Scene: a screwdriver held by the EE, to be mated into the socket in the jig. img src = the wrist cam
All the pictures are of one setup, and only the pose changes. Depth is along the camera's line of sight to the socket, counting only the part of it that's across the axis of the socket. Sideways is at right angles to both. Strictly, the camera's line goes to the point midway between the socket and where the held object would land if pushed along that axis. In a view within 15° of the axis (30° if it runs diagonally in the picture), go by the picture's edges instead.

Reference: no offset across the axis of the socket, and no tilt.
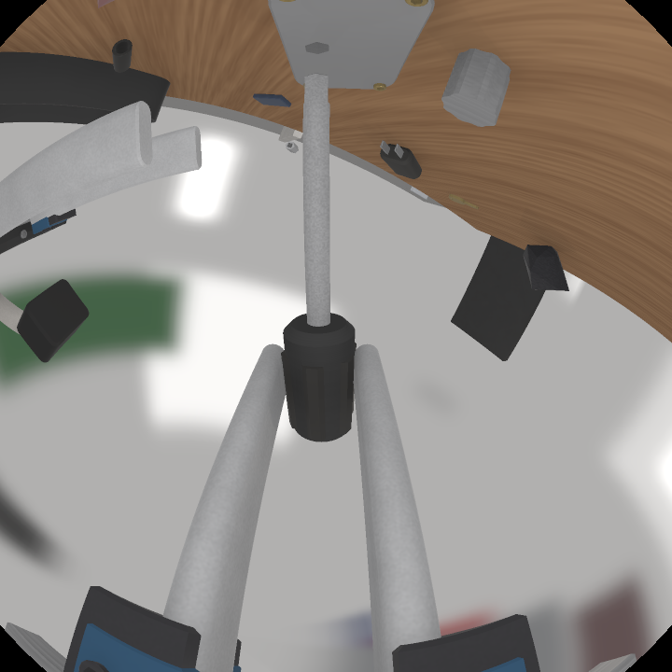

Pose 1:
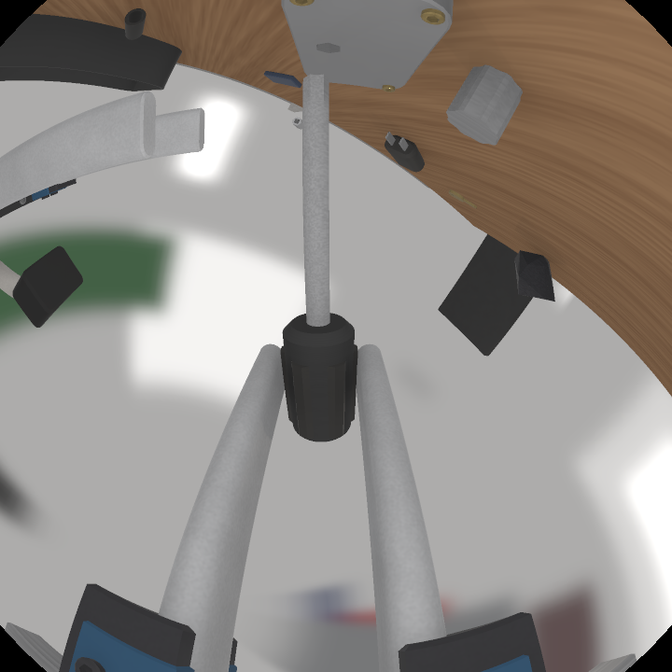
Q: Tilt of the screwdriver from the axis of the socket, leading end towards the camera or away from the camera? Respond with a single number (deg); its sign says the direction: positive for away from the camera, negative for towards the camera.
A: 6
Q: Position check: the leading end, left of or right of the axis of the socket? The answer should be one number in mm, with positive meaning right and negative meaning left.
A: -2.2
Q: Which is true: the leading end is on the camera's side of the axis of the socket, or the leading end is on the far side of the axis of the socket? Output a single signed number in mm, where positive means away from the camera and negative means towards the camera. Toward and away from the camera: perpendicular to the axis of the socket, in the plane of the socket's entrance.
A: 0.3
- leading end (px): (316, 77)
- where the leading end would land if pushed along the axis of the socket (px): (321, 47)

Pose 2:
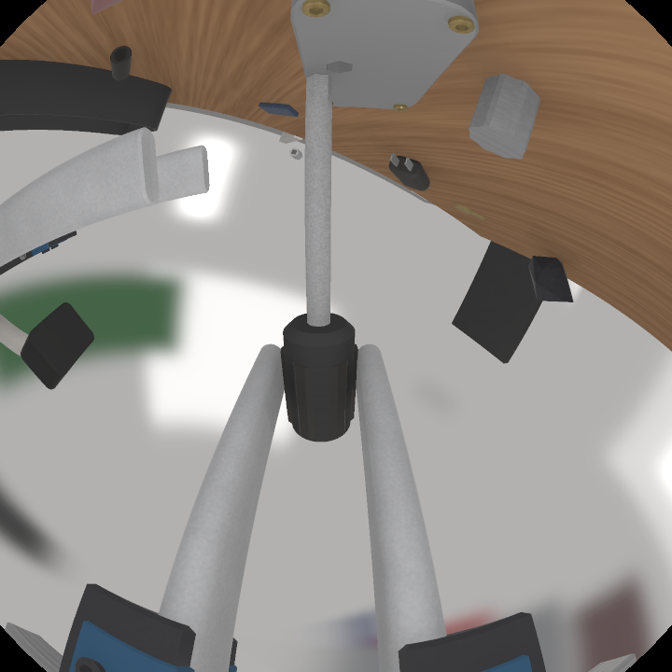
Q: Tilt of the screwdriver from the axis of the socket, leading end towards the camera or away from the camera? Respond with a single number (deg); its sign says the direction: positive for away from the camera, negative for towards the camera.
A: 0
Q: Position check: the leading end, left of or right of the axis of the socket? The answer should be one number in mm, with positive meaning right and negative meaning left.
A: -5.7
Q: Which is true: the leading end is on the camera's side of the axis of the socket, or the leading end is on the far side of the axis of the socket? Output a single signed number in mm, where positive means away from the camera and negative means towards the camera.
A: 6.7
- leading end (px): (319, 77)
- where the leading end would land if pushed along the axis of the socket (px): (319, 77)

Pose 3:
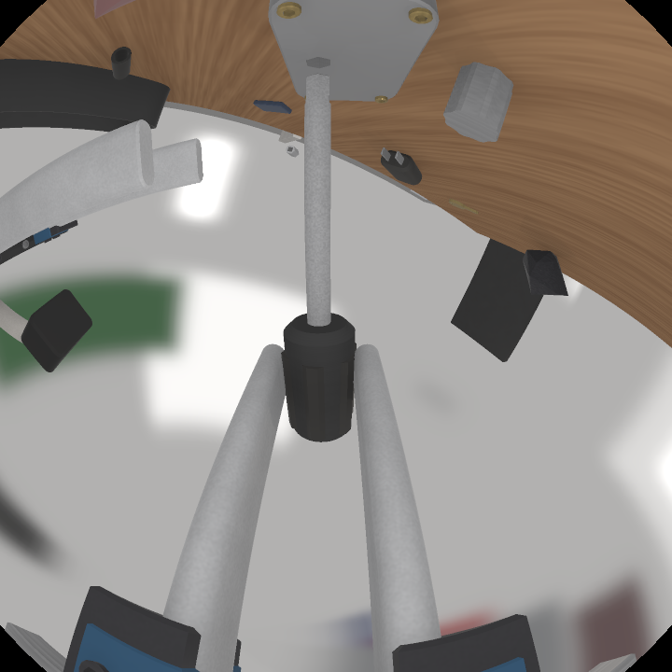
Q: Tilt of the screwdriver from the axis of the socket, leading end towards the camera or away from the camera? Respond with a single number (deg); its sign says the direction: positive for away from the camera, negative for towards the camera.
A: 0
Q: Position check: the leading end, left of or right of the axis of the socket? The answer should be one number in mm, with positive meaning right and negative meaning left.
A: 0.0
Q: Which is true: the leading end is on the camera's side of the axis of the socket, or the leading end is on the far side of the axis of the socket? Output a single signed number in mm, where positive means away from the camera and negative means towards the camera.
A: 0.2
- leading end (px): (318, 77)
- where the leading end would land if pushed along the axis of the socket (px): (318, 63)

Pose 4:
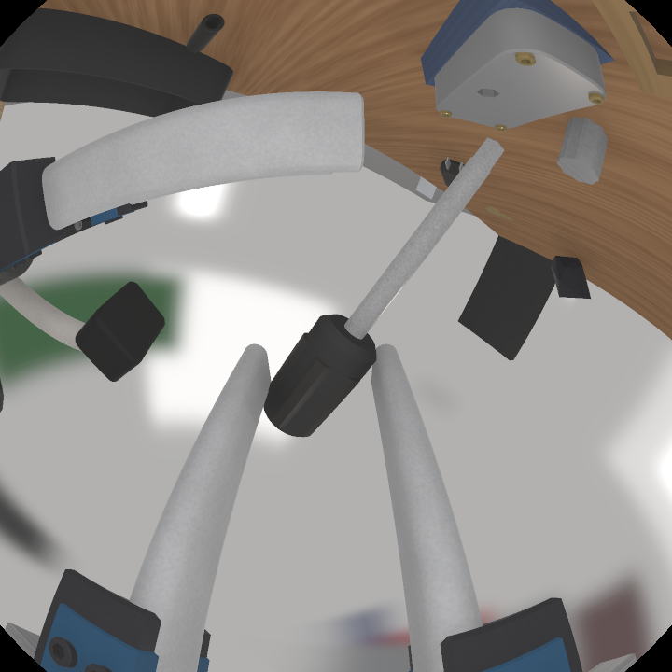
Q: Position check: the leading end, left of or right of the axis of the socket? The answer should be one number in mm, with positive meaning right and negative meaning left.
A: 1.5
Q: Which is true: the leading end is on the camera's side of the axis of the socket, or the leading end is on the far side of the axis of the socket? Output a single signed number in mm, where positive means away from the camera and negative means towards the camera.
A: -3.0
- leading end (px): (495, 145)
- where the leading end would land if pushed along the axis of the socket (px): (492, 89)

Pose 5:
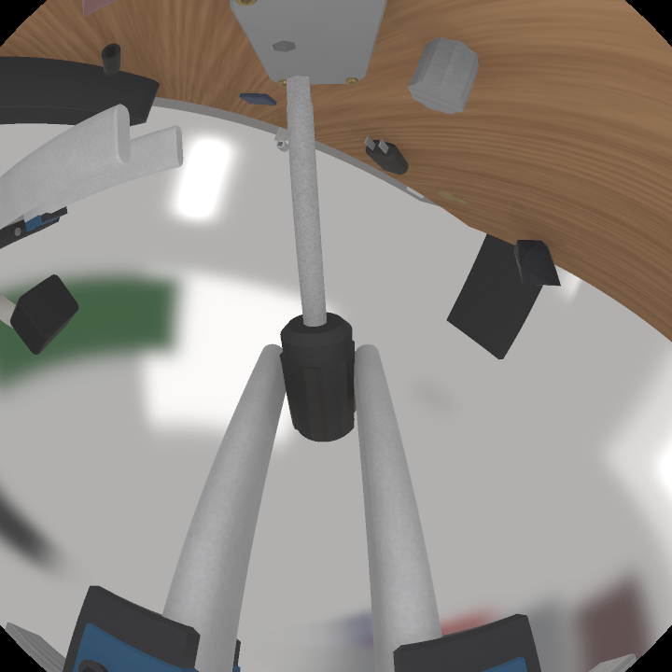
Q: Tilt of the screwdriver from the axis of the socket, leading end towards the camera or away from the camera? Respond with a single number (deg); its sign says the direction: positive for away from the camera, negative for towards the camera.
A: 1
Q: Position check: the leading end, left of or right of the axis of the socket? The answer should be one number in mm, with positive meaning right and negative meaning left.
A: 4.8
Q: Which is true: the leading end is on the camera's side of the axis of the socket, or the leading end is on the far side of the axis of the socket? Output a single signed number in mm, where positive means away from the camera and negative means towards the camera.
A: -3.6
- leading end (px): (298, 79)
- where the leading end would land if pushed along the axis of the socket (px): (299, 41)

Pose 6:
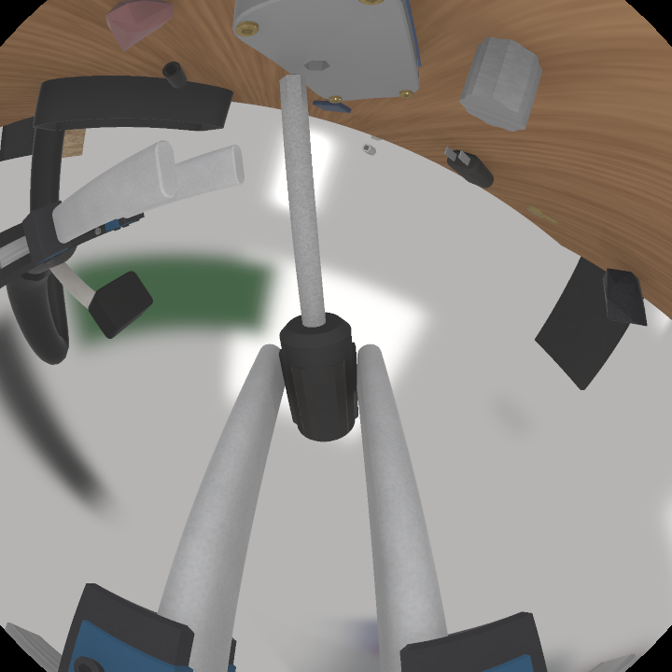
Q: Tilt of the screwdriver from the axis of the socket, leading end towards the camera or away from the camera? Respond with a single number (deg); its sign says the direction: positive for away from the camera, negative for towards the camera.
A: 0
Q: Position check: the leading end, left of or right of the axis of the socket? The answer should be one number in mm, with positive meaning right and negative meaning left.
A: -7.3
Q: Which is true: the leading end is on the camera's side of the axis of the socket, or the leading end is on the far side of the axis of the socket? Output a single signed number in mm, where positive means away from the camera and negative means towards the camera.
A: -0.6
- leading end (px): (292, 78)
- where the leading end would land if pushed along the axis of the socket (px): (292, 65)

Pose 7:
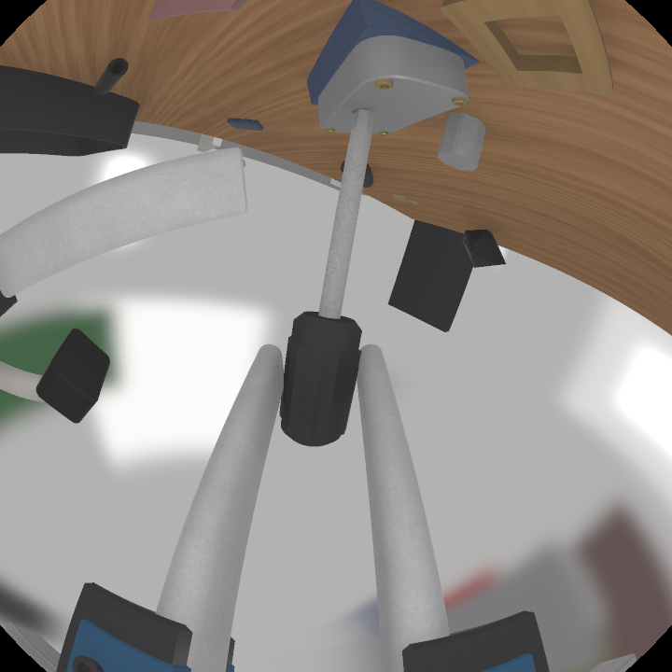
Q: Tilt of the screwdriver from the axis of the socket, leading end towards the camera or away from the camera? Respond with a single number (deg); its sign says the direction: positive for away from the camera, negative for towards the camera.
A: 17
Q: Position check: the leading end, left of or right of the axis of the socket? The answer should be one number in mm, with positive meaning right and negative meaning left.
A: 1.3
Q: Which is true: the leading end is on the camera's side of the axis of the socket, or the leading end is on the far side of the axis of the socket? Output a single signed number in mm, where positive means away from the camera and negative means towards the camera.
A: -0.8
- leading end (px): (365, 113)
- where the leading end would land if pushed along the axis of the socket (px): (364, 110)
